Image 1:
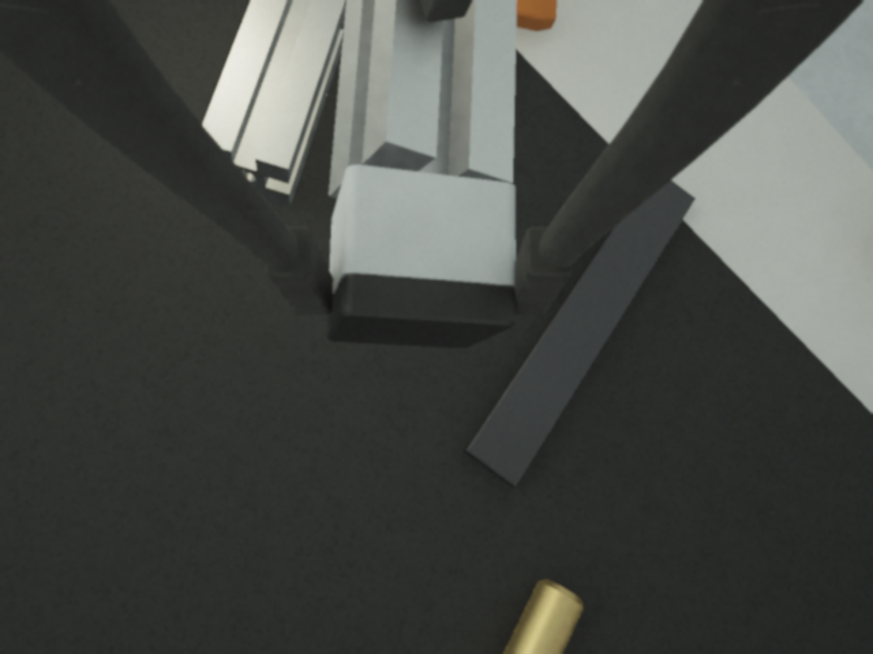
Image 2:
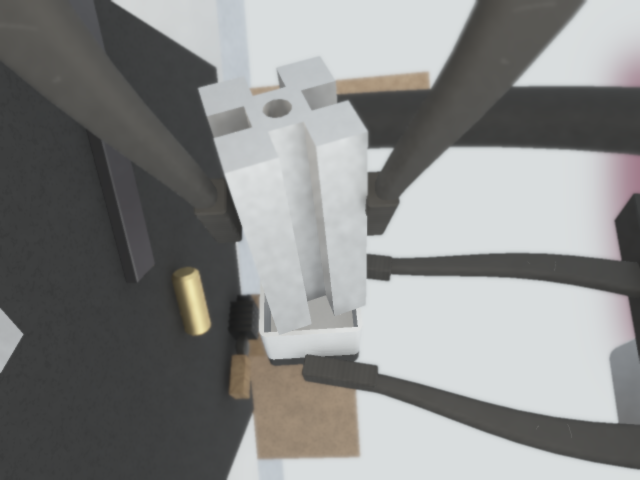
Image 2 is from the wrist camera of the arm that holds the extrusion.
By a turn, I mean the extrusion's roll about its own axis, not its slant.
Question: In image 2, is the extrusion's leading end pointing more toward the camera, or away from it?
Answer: Away

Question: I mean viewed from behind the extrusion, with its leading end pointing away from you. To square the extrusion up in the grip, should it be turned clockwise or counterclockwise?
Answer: Clockwise

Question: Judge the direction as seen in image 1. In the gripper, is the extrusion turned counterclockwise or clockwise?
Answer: Clockwise

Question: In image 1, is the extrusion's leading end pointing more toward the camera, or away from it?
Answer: Toward
